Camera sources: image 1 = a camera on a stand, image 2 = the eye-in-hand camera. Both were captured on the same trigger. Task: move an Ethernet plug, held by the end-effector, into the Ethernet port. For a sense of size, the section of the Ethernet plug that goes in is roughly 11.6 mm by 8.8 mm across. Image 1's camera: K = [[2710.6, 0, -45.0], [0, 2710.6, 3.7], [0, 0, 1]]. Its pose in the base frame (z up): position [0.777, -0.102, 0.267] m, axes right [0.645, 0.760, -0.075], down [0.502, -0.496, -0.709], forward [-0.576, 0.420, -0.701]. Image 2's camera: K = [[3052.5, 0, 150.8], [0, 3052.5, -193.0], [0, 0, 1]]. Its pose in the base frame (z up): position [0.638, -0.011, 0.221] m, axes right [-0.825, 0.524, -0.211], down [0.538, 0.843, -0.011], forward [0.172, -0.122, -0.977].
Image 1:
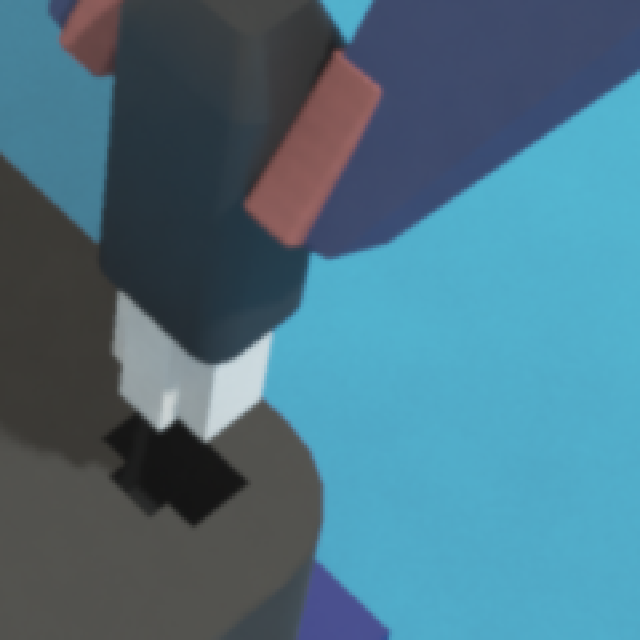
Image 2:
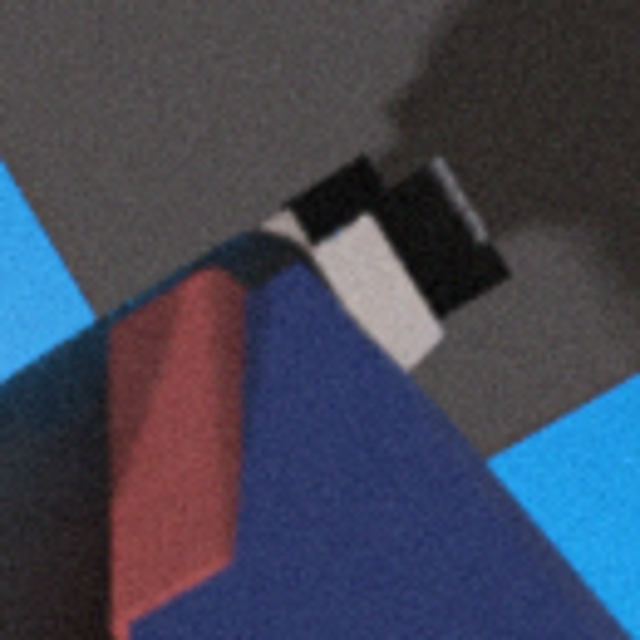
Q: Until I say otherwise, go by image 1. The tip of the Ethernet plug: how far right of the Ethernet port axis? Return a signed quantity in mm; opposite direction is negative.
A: -0.1
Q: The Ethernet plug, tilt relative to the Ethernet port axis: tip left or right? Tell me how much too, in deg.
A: Left, 0.1 degrees
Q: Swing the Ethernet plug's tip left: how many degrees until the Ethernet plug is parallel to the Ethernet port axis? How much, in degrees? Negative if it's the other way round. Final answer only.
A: -0.1
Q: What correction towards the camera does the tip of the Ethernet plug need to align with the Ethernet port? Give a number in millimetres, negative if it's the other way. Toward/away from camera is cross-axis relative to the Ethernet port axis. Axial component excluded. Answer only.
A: 0.0
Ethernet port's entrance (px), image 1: (175,460)
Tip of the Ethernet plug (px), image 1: (185,377)
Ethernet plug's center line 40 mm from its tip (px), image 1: (225,94)
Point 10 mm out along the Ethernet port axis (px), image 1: (183,402)
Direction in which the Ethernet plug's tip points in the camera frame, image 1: [-0.01, 0.64, 0.77]
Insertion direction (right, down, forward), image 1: [-0.01, 0.64, 0.77]
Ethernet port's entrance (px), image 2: (380,274)
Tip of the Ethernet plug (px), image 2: (308,332)
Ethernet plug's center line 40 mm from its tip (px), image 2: (9,585)
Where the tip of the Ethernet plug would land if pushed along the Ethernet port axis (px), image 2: (380,273)
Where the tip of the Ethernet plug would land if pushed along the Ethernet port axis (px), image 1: (174,460)
